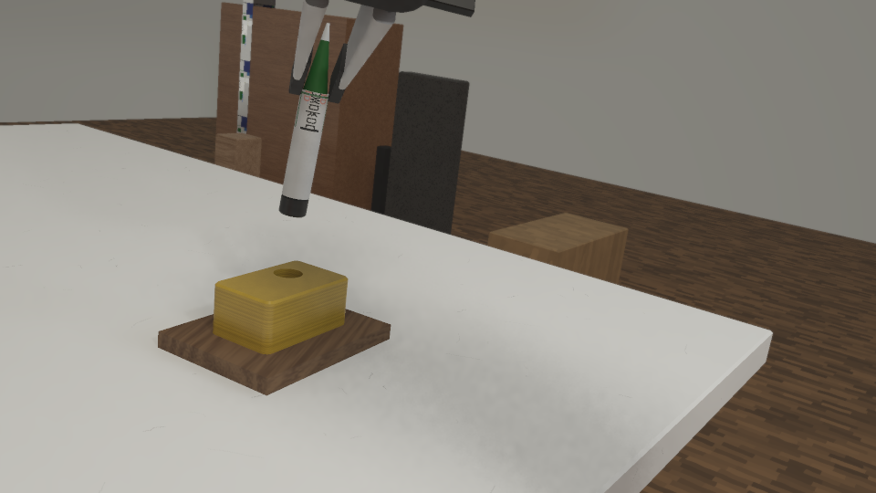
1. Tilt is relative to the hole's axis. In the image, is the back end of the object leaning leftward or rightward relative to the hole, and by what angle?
Rightward, 7°
